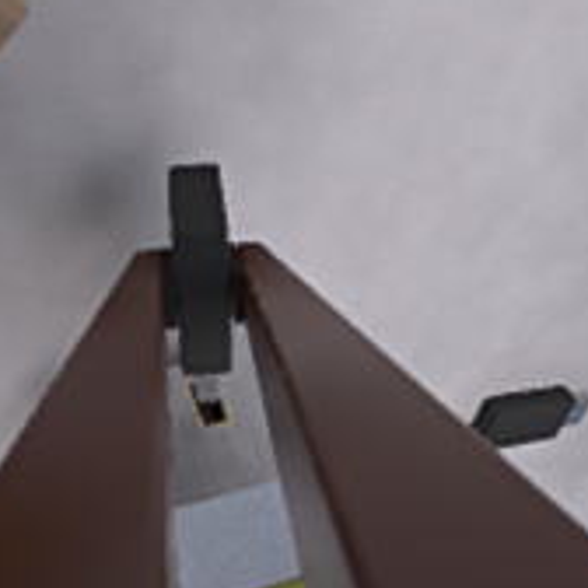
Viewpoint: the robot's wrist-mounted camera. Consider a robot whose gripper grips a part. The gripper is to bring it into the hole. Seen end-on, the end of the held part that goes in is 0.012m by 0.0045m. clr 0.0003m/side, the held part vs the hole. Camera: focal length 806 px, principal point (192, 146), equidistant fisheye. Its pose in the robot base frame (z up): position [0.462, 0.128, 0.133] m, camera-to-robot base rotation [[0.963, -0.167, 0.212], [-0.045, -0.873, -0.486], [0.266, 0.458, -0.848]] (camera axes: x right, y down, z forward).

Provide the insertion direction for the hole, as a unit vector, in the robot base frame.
[0.04, -1.00, 0.00]

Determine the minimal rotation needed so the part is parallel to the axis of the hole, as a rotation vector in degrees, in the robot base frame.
[-8, 0, 0]

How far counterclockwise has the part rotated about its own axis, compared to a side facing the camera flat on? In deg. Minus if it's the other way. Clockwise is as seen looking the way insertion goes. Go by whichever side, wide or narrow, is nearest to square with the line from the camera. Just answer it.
2

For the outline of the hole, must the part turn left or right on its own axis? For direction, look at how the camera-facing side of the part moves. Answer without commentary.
Right

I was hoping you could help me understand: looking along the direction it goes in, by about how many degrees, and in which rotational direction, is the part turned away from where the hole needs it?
12° clockwise

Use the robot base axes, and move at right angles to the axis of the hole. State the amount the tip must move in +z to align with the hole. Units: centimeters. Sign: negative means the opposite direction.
0.00

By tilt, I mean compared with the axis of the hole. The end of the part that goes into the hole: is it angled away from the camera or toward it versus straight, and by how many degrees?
Away from the camera, 8°

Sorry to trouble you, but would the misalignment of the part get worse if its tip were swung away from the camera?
Yes

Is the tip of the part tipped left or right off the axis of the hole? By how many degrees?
Left, 2 deg

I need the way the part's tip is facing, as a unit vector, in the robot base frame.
[0.04, -0.99, -0.14]

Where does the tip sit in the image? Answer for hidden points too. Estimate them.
(205, 376)

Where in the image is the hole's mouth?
(208, 402)

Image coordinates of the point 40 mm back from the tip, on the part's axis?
(198, 229)

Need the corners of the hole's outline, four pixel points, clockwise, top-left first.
(187, 384), (211, 378), (229, 420), (204, 427)

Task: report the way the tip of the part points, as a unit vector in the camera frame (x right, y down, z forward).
[0.04, 0.79, 0.61]

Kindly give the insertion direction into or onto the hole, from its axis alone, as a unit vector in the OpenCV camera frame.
[0.08, 0.87, 0.49]

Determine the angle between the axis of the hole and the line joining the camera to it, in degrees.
42 deg

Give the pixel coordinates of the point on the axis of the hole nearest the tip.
(205, 376)

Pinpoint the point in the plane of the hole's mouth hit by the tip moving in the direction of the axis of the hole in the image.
(208, 402)

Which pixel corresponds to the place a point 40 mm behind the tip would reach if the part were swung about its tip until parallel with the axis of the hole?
(188, 209)
